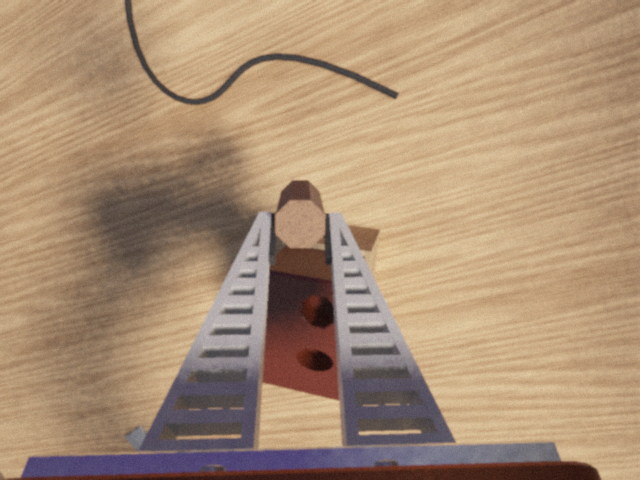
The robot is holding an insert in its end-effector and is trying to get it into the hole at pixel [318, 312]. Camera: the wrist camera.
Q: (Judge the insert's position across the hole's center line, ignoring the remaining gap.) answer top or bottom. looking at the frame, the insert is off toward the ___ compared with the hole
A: top
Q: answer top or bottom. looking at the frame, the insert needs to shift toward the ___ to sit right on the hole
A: bottom
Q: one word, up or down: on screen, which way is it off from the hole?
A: up
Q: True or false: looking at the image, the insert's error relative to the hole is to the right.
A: False
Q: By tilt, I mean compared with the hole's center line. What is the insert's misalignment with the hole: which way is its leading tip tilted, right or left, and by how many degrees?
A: Left, 17 degrees
